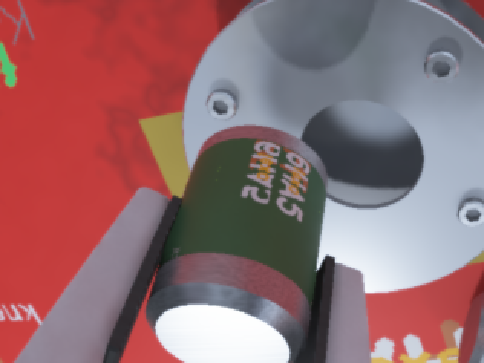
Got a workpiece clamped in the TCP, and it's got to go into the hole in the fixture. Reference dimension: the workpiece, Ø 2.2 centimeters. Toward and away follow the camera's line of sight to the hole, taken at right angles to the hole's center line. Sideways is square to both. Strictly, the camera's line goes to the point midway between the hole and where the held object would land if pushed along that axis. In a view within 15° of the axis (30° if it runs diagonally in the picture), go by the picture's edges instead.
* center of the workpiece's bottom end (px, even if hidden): (263, 168)
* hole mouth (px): (360, 157)
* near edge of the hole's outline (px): (383, 105)
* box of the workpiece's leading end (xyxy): [210, 126, 316, 205]
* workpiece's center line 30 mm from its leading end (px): (227, 318)
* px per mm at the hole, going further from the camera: 4.6
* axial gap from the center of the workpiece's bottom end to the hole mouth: 16.1 mm
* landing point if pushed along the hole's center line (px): (285, 124)
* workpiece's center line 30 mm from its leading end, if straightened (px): (204, 283)
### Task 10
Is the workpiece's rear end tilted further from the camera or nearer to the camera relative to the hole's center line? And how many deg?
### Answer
further, 10°
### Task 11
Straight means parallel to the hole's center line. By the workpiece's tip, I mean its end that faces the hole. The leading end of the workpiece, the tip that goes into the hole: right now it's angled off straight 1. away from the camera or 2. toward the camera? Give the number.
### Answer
2
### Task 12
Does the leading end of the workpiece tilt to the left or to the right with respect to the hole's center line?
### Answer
left
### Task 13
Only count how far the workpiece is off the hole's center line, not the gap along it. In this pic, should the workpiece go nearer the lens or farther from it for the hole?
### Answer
Farther
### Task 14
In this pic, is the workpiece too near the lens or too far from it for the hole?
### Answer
Too near
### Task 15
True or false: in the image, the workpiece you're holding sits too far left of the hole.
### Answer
True
